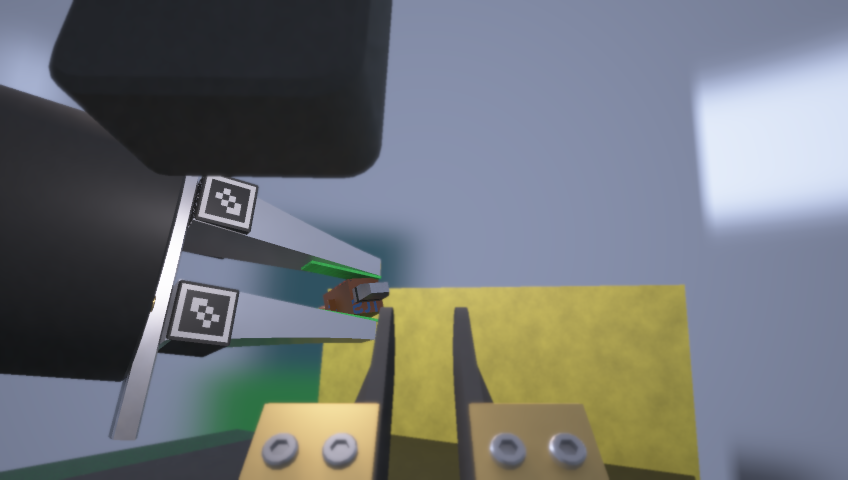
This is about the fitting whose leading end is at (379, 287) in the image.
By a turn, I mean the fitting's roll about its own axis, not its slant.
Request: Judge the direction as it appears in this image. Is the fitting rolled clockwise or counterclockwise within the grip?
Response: counterclockwise

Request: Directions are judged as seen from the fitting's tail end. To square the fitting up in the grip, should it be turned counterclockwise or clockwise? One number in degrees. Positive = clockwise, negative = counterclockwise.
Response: -15
